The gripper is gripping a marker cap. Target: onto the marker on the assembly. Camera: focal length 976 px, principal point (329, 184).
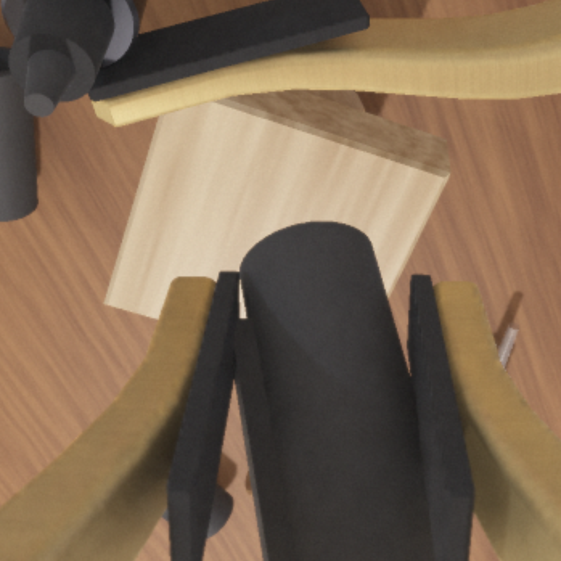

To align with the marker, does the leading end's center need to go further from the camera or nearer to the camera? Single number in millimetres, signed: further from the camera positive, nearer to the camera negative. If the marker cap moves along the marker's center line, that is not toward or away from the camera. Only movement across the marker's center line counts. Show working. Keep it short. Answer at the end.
Leading end at (306, 262), marker at (39, 105)
Gap along the axis ≈ 6.4 mm
Pushed straight on, it lands at (308, 224)
Its miss has a component of 69.5 px further from the camera
Scale that way ≈ 6.2 px/mm
Offset = 69.5 / 6.2 = 11.2 mm
So: -11.2
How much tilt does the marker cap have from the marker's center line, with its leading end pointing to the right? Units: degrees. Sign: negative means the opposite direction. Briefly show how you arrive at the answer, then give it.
Leading end at (306, 262)
30 mm back along its center line: (362, 503)
If it were straight, that would be at (297, 494)
The difference has a component of 69.1 px to the right
At about 10.01 px/mm, that's 69.1 / 10.01 = 6.9 mm
Its rear end leans asin(6.9 / 30) = 13° that way, so its leading end points to the left
So: -13
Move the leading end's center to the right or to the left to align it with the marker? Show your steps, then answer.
Leading end at (306, 262), marker at (39, 105)
Gap along the axis ≈ 6.4 mm
Pushed straight on, it lands at (308, 224)
Its miss has a component of 284.8 px to the right
Scale that way ≈ 8.63 px/mm
Offset = 284.8 / 8.63 = 33.0 mm
So: Left
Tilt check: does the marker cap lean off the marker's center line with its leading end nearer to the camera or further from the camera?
Nearer
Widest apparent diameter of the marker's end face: 31 px
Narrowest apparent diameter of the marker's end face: 22 px
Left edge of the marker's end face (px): (23, 102)
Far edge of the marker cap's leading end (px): (291, 301)
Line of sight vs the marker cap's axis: 55°
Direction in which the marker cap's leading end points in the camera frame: [-0.20, -0.75, 0.63]
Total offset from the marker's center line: 34.8 mm
